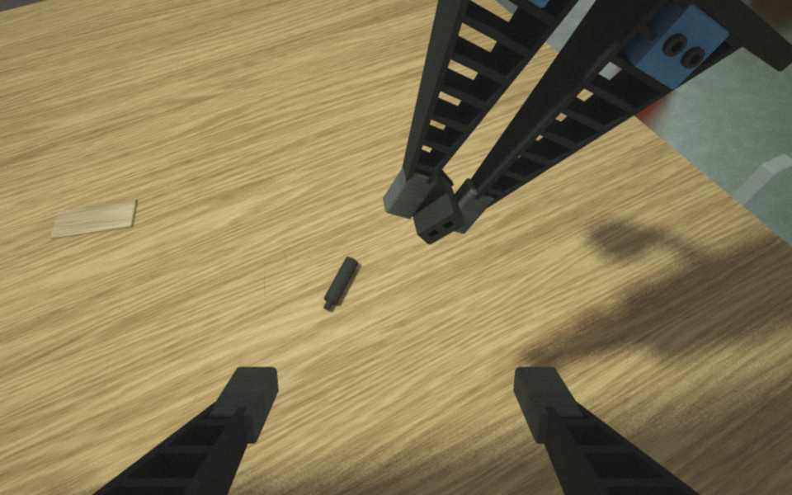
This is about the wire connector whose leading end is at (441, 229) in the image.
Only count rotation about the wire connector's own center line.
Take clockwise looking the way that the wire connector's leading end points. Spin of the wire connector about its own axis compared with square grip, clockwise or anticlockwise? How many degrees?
26° anticlockwise

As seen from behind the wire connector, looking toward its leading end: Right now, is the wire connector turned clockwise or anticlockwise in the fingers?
Anticlockwise
